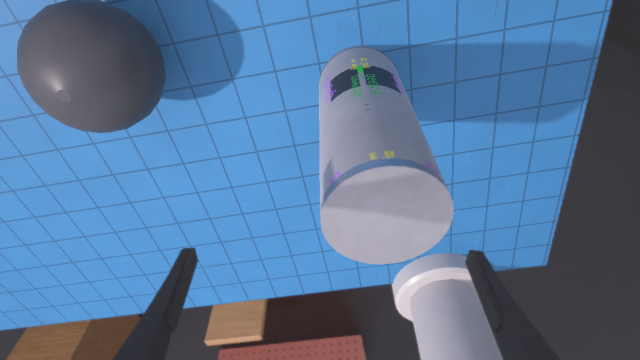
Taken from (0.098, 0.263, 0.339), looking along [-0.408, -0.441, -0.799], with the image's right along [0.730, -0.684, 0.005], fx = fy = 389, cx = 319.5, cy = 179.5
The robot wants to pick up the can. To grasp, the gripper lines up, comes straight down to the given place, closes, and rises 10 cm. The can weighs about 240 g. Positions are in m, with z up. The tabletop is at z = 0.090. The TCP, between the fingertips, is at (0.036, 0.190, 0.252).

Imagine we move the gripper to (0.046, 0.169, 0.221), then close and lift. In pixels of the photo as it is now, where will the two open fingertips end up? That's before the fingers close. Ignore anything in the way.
(274, 207) and (492, 209)

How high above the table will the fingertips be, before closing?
0.131 m

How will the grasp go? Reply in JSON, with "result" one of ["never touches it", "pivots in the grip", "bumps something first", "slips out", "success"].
{"result": "success"}
